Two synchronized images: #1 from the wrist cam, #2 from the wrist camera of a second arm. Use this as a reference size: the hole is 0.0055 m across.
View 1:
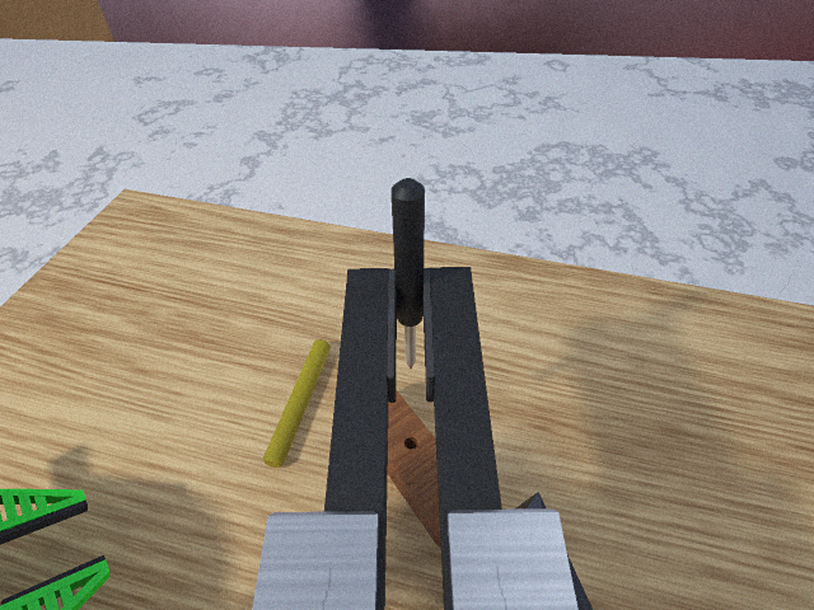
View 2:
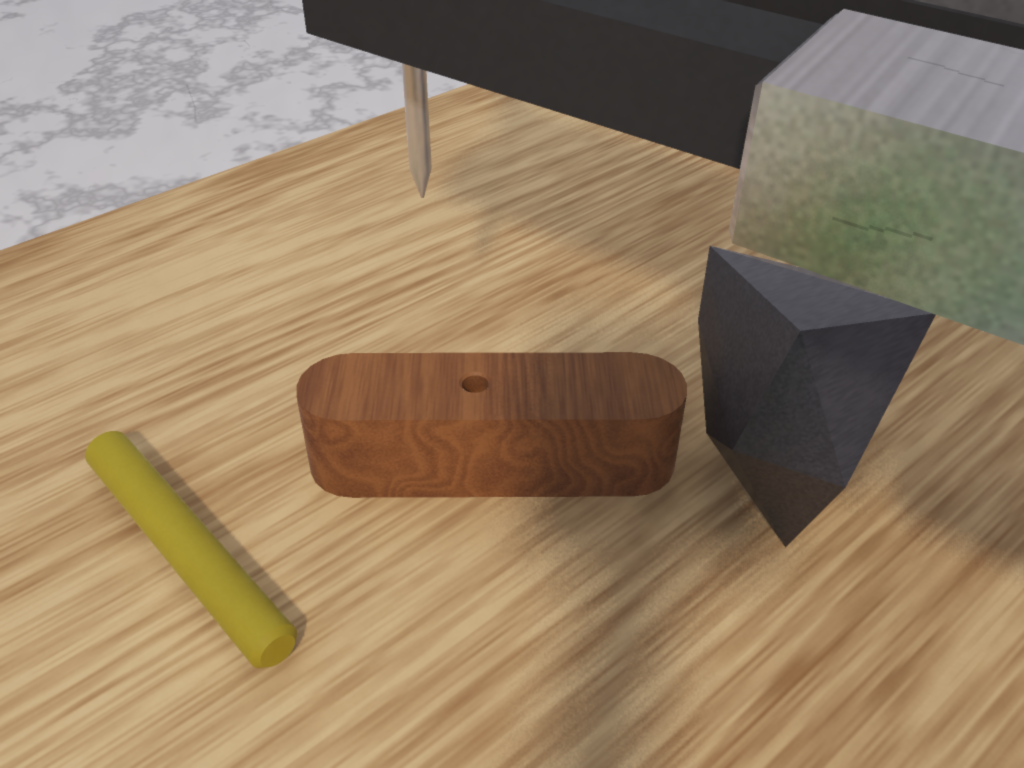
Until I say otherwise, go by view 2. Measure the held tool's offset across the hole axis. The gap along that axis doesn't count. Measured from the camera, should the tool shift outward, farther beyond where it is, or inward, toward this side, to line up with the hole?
Inward

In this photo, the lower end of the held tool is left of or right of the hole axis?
Left

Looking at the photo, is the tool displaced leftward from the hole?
Yes

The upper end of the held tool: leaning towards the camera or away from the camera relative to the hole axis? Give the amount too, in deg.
Towards, 1°
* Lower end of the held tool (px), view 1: (410, 368)
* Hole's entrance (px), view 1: (411, 442)
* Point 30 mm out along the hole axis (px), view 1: (411, 406)
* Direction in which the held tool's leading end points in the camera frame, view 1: [0.01, 0.65, 0.76]
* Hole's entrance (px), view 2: (475, 382)
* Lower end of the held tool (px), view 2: (422, 197)
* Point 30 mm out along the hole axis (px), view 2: (472, 259)
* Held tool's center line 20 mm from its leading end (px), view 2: (415, 94)
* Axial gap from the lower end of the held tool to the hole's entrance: 39.6 mm
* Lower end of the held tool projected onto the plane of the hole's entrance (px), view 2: (432, 363)
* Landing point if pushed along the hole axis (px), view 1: (410, 419)
